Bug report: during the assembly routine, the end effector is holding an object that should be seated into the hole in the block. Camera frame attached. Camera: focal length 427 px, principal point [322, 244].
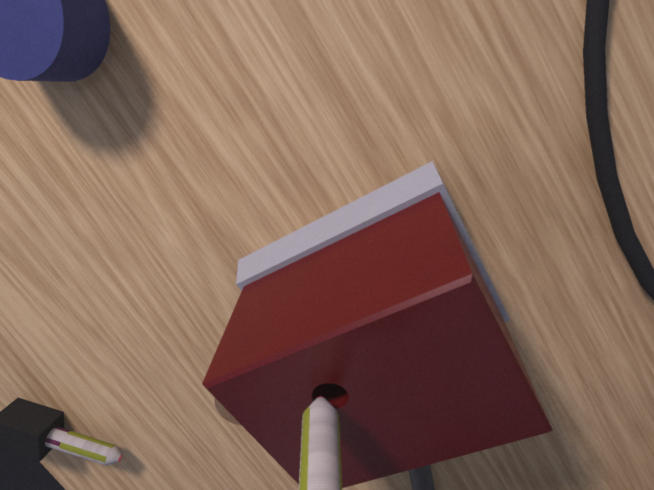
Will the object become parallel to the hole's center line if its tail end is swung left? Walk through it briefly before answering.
Tip at [320, 399]
20 mm back along its center line: [320, 461]
If it were straight, that would be at [314, 462]
The difference has a component of 6.4 px right
At about 3.89 px/mm, that's 6.4 / 3.89 = 1.6 mm
Its tail end leans asin(1.6 / 20) = 5° that way, so its tip points left
So: yes
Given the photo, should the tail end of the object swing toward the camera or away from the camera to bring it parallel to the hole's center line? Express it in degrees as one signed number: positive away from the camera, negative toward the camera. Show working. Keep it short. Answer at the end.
Tip at [320, 399]
20 mm back along its center line: [320, 461]
If it were straight, that would be at [314, 462]
The difference has a component of 1.1 px toward the camera
At about 2.42 px/mm, that's 1.1 / 2.42 = 0.5 mm
Its tail end leans asin(0.5 / 20) = 1° that way, so its tip points away from the camera
So: 1
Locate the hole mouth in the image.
[330, 396]
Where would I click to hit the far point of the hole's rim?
[328, 409]
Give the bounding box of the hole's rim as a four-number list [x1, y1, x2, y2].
[311, 383, 348, 409]
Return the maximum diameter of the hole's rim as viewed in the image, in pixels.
37
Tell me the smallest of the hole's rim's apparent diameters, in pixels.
26
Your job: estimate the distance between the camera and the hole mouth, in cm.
13.6 cm
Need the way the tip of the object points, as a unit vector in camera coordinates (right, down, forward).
[0.00, -0.47, 0.88]
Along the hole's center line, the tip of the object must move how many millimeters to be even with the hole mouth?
1.2 mm
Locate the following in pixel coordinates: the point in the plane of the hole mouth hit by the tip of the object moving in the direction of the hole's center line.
[321, 396]
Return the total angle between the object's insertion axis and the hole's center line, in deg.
5
